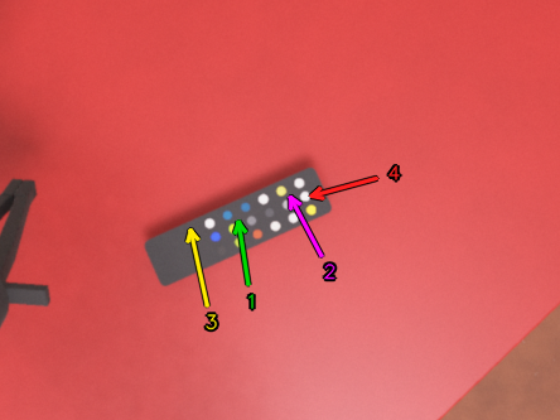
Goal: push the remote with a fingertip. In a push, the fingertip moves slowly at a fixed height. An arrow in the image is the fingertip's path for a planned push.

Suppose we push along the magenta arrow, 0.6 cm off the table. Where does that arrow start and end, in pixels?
From [321, 255] to [290, 197]

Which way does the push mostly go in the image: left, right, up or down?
up

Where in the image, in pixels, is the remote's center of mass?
[238, 226]

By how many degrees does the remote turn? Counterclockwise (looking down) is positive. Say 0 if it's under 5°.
20
